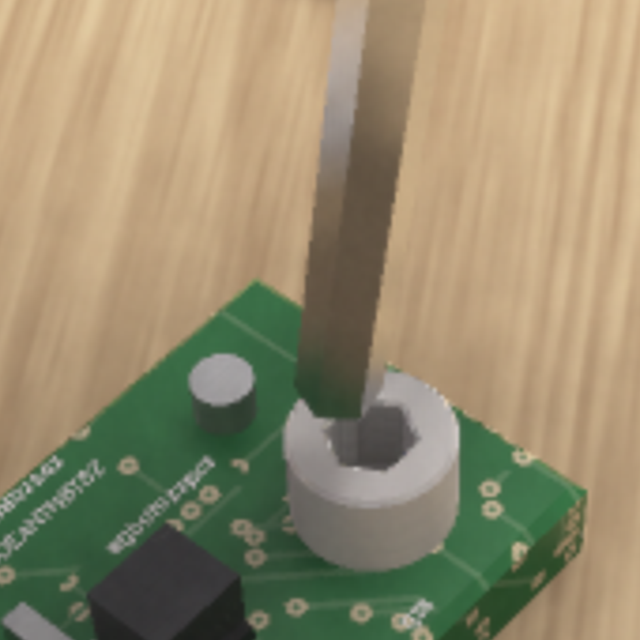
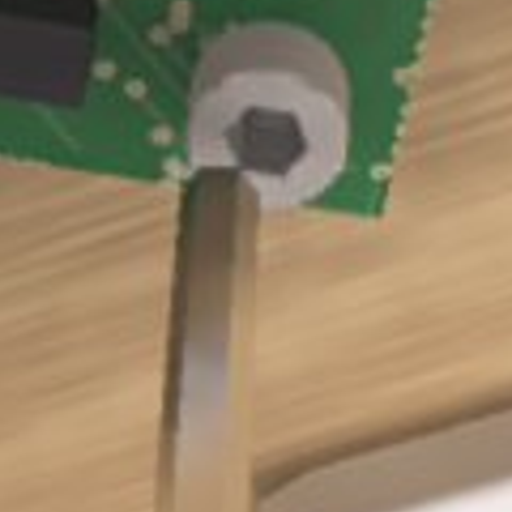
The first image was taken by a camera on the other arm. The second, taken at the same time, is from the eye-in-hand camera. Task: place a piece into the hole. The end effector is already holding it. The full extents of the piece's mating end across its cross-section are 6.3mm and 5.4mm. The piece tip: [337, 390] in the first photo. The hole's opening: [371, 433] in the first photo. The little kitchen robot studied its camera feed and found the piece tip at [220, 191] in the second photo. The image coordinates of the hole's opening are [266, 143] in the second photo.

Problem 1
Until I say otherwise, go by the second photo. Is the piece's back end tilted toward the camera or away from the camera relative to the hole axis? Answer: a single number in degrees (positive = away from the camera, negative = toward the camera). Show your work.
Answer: Tip at [220, 191]
30 mm back along its center line: [202, 480]
If it were straight, that would be at [195, 438]
The difference has a component of 44.6 px away from the camera
At about 11.51 px/mm, that's 44.6 / 11.51 = 3.9 mm
Its back end leans asin(3.9 / 30) = 7° that way, so its tip points toward the camera
Final answer: +7
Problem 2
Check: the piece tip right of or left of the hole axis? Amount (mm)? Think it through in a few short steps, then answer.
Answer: Tip at [220, 191], hole at [266, 143]
Gap along the axis ≈ 8.2 mm
Pushed straight in, it lands at [225, 136]
Its miss has a component of 41.1 px left
Scale that way ≈ 12.36 px/mm
Offset = 41.1 / 12.36 = 3.3 mm
Final answer: left, 3.3 mm
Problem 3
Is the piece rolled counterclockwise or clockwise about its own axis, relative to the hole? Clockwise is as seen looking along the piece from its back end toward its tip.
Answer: counterclockwise
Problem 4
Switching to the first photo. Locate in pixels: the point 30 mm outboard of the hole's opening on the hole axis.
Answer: [360, 140]
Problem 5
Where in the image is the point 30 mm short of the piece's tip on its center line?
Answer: [379, 93]
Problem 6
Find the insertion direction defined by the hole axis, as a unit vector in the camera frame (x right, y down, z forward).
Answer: [0.07, 0.55, 0.83]
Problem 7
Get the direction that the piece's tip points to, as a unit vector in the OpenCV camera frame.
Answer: [-0.05, 0.50, 0.87]
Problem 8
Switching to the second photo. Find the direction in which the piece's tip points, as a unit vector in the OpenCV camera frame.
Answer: [-0.01, -0.70, 0.71]
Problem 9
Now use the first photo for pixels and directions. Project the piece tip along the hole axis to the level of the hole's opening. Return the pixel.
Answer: [341, 461]
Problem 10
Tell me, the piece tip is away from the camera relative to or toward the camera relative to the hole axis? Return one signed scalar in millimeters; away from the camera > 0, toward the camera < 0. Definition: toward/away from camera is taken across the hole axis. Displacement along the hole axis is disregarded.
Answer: -2.4
